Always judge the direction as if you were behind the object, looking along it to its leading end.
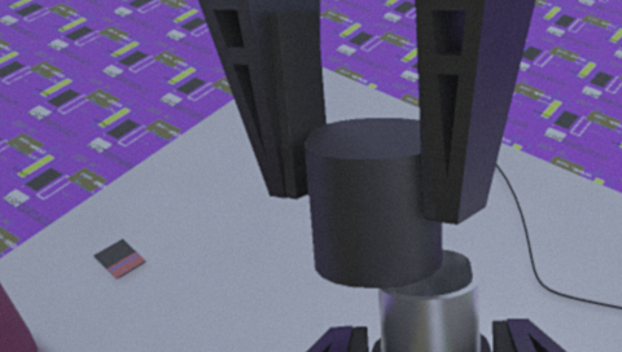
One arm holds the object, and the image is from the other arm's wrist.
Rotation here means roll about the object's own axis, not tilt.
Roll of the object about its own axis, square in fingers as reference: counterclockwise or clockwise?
Counterclockwise
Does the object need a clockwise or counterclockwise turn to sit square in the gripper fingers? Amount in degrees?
30.0 degrees clockwise
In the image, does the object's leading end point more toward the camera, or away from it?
Away
